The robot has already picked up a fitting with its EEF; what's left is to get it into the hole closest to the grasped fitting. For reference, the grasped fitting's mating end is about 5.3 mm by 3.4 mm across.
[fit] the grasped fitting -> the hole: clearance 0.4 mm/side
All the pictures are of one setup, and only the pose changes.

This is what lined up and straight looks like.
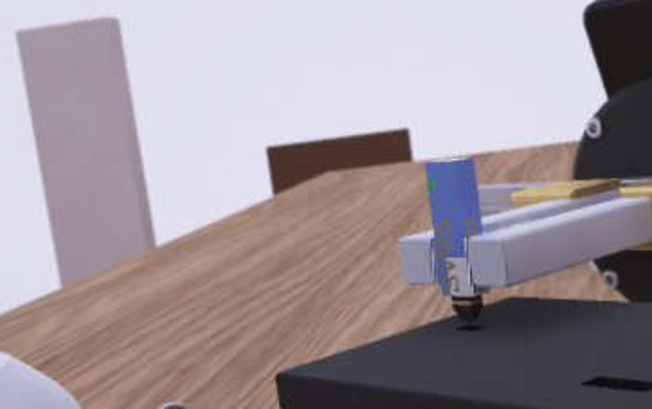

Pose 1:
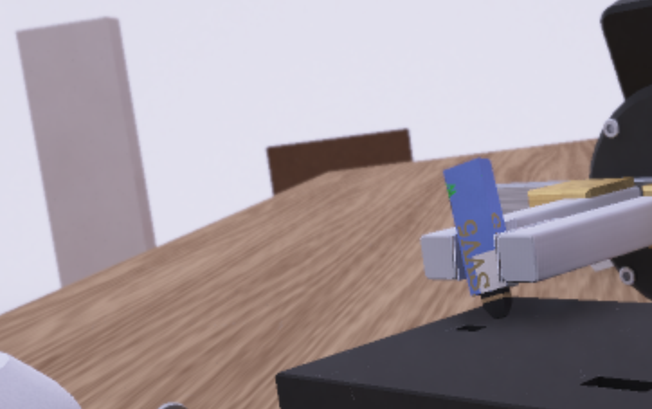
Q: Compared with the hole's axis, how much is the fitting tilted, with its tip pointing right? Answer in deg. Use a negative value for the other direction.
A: 5
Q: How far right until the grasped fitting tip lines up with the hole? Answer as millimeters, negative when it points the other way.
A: -6
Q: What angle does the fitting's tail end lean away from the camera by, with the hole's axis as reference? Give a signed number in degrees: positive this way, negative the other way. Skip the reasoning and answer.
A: 16
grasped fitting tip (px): (501, 317)

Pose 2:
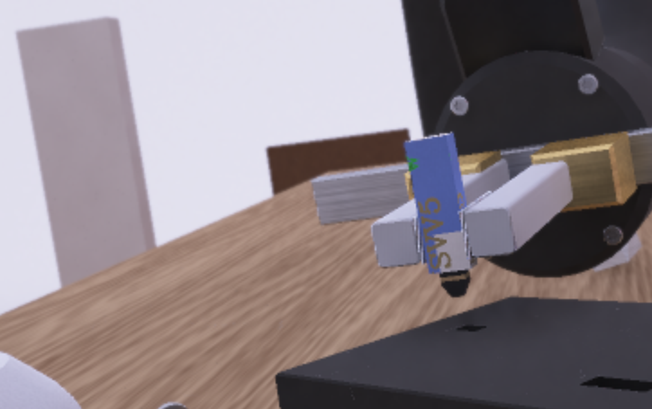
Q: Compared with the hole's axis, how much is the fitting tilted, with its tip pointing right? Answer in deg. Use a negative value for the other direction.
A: 3
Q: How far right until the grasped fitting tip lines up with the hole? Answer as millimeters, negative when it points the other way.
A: 2
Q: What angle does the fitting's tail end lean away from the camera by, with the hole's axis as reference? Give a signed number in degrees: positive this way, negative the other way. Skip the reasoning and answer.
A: -1
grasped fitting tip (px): (458, 296)

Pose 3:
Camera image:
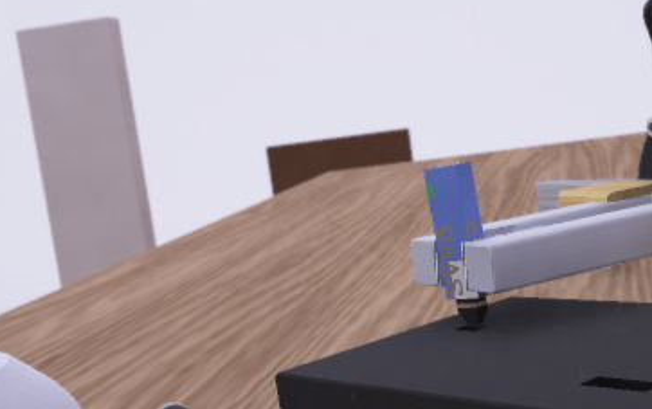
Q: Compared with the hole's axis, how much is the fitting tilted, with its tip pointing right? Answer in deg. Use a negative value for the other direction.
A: 3
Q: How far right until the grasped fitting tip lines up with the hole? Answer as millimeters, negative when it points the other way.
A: -1
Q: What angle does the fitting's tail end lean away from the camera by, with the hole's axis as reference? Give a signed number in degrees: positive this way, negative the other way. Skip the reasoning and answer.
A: 3
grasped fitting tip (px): (475, 323)

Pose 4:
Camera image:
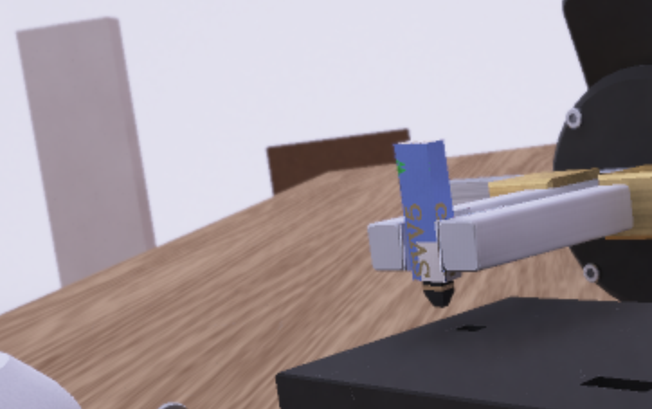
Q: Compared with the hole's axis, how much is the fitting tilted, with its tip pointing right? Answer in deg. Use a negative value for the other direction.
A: 0
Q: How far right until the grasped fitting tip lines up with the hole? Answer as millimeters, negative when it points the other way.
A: 5
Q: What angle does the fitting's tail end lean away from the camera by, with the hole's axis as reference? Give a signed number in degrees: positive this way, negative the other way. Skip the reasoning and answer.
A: -3
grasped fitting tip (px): (441, 306)

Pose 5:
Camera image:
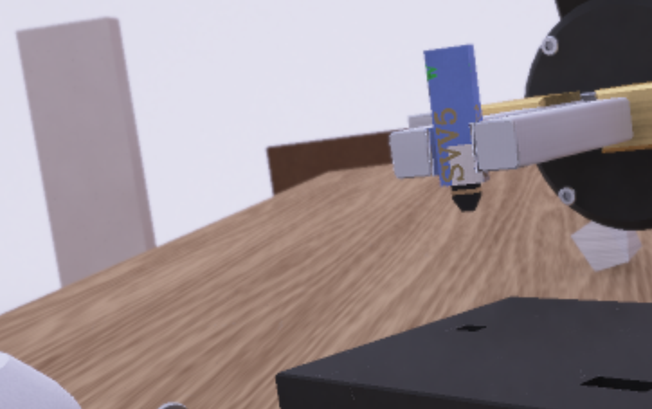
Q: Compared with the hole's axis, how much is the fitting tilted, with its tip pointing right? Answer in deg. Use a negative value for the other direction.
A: 0
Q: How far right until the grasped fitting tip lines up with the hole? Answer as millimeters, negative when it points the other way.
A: -3
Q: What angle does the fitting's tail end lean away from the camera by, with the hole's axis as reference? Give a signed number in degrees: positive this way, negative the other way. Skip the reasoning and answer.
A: 0
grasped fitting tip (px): (468, 211)
